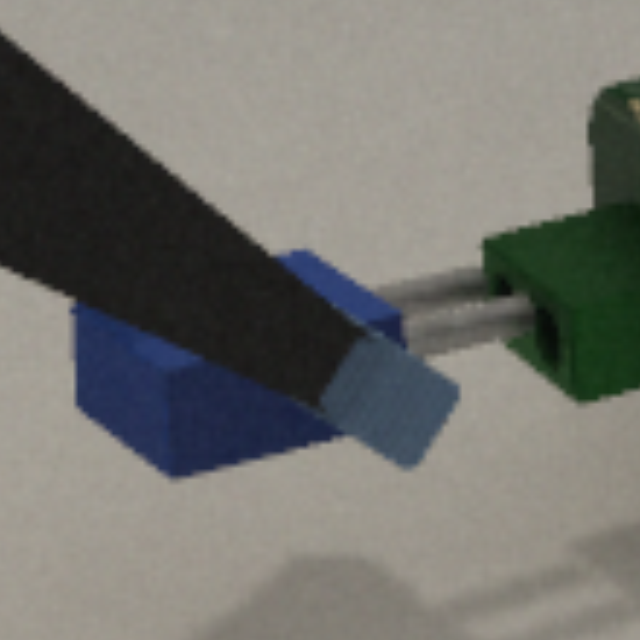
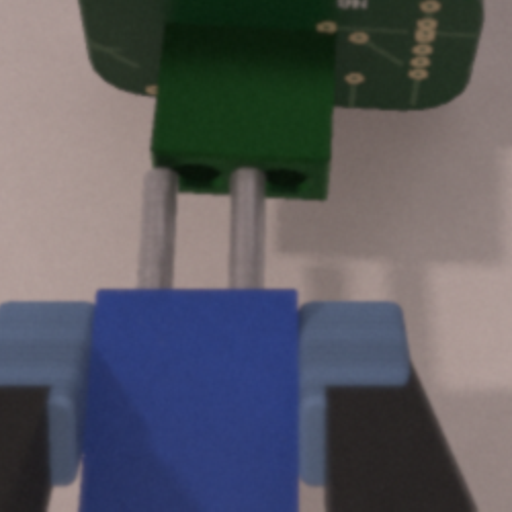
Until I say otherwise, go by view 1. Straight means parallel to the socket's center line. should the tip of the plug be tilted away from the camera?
no
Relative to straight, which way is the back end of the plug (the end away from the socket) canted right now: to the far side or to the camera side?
Camera side
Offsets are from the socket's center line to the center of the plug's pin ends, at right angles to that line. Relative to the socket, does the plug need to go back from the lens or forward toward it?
Forward toward the lens, 2.5 mm.
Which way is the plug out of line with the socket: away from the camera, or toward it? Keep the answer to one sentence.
It is out of line away from the camera.
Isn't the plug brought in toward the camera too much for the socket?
No
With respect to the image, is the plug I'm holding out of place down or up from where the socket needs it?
up
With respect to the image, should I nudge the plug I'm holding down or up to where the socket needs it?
down
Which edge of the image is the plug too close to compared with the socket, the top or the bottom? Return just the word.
top
